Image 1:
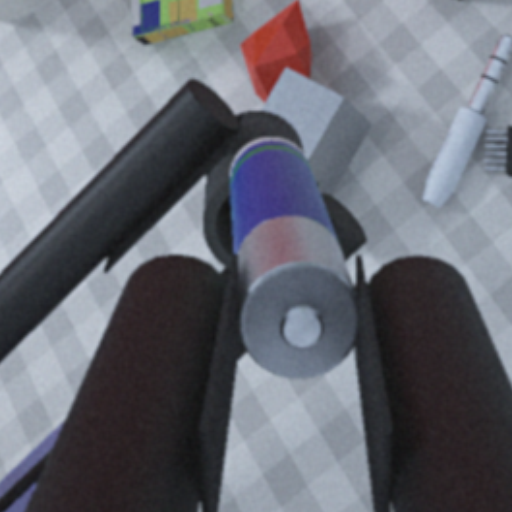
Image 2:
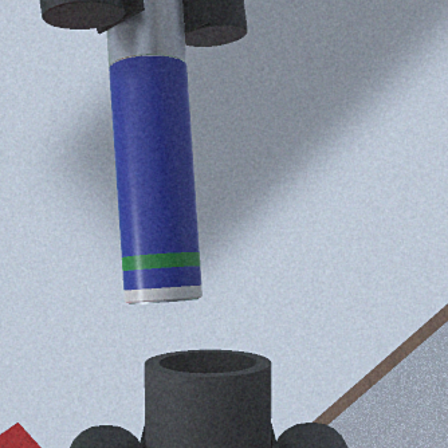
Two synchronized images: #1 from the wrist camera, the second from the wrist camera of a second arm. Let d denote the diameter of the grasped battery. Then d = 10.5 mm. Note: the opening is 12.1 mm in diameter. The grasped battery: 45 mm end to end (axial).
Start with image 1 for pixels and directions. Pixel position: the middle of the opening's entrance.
[259, 225]
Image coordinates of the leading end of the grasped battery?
[270, 176]
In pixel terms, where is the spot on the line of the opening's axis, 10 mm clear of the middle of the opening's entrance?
[261, 259]
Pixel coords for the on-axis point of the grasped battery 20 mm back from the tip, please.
[281, 228]
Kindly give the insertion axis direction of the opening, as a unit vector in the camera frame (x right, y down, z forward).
[-0.05, -0.25, 0.97]
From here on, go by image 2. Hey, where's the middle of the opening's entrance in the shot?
[207, 361]
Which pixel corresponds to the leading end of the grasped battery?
[163, 301]
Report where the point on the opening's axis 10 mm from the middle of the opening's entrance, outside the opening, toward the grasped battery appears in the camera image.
[207, 281]
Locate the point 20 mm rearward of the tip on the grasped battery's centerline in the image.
[153, 153]
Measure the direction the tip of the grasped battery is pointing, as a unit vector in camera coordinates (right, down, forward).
[0.07, 1.00, 0.00]
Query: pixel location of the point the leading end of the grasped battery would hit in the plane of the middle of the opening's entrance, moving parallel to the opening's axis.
[164, 349]
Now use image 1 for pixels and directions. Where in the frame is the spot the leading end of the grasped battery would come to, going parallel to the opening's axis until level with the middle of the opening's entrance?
[268, 157]
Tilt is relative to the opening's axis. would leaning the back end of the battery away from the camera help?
yes
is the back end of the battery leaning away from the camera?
no
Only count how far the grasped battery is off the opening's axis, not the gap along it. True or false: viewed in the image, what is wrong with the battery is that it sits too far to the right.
True
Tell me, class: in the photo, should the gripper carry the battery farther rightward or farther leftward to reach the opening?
It should carry it farther leftward.
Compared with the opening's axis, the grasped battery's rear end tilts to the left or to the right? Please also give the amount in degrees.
2° right
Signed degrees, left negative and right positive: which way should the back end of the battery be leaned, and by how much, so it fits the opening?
-2°
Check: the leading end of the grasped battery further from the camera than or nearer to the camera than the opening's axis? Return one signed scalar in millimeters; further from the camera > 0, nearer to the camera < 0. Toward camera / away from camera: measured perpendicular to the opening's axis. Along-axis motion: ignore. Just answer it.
-9.7
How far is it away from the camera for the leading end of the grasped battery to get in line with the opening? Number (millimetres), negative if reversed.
9.7
